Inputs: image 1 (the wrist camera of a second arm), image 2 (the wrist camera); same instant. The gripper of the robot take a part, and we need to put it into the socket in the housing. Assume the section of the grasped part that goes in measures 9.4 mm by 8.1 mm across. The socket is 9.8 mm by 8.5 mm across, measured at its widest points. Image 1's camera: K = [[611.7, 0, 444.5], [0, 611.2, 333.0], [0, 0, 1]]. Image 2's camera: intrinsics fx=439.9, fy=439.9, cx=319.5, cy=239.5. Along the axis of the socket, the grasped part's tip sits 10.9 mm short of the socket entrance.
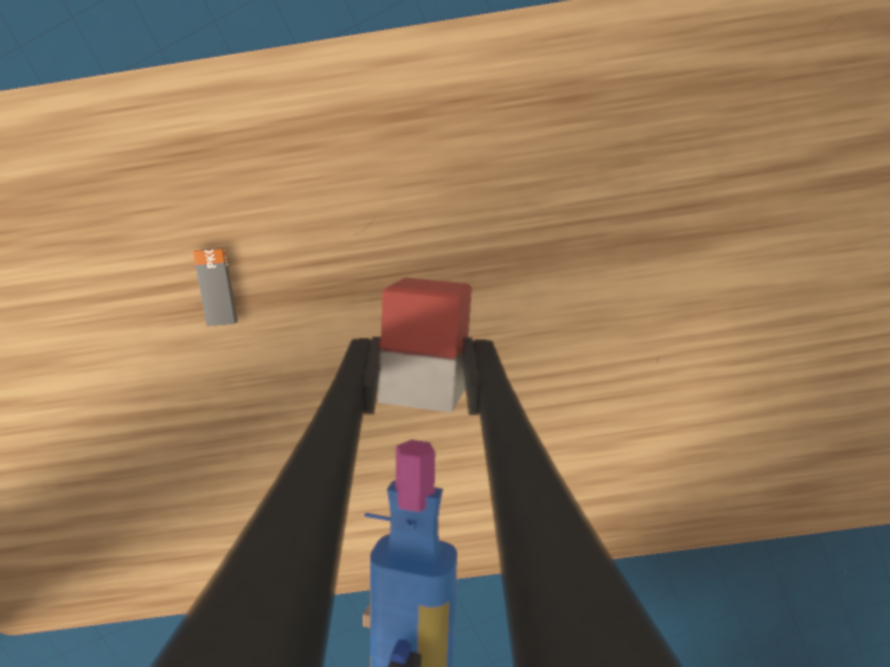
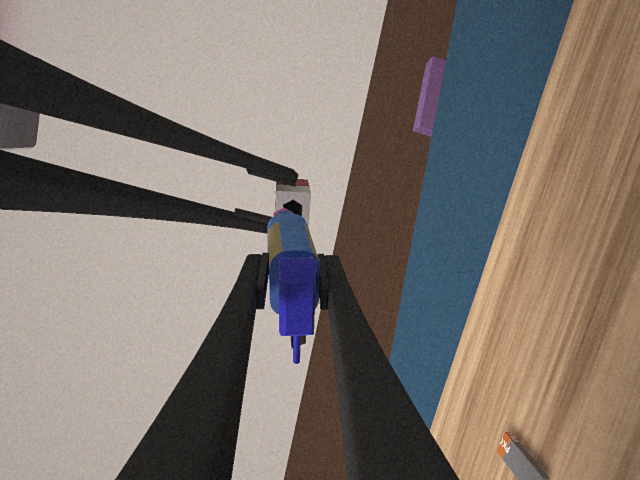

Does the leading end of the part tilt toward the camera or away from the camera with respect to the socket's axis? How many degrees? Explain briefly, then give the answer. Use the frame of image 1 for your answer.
Leading end at (415, 447)
50 mm back along its center line: (412, 630)
If it were straight, that would be at (405, 635)
The difference has a component of 5.1 px away from the camera
At about 2.95 px/mm, that's 5.1 / 2.95 = 1.7 mm
Its back end leans asin(1.7 / 50) = 2° that way, so its leading end points toward the camera
Answer: Toward, 2 degrees
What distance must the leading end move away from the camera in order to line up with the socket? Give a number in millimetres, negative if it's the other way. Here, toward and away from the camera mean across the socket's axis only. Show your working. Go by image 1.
Image 1: leading end at (415, 447), socket at (423, 396)
Image 2: leading end at (283, 218), socket at (292, 210)
Let g be the gap along the axis, d the offset away from image 1's camera, and s the offset to the right in image 1
s ≈ -1.1 mm
In image 1 it looks 11.6 mm out along the axis: 0.94 g - 0.35 d = 11.6
In image 2 it looks -4.1 mm across the axis (right is positive): 0.93 d + 0.38 s = -4.1
Solving: g = 10.9 mm, d = -4.0 mm
Answer: 4.0
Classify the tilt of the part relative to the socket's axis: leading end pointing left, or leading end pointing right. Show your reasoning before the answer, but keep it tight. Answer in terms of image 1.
Leading end at (415, 447)
50 mm back along its center line: (412, 630)
If it were straight, that would be at (405, 635)
The difference has a component of 6.6 px right
At about 4.07 px/mm, that's 6.6 / 4.07 = 1.6 mm
Its back end leans asin(1.6 / 50) = 2° that way, so its leading end points left
Answer: Left
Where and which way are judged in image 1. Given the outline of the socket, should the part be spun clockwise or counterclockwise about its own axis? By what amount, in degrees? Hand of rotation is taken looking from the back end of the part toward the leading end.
Clockwise, 3 degrees
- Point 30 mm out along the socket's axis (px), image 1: (416, 514)
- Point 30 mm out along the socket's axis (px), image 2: (294, 234)
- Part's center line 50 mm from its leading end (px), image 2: (291, 266)
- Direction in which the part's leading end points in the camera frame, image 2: [-0.13, -0.34, 0.93]
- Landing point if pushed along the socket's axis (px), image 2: (283, 210)
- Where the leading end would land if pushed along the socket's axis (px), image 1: (418, 402)
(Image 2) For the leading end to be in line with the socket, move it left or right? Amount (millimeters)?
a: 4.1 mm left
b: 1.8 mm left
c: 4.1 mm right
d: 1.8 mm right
c
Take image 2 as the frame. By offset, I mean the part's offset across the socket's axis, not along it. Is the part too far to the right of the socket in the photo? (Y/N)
N
